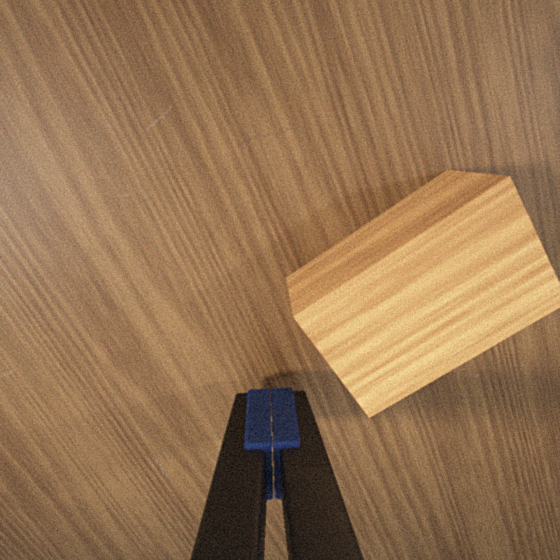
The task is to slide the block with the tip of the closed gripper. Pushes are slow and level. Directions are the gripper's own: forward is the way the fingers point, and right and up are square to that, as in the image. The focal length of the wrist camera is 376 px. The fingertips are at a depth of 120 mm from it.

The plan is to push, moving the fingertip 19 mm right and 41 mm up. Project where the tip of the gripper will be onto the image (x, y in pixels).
[333, 289]

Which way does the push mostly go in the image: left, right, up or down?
up

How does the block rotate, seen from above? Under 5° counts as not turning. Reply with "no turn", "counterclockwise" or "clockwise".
clockwise
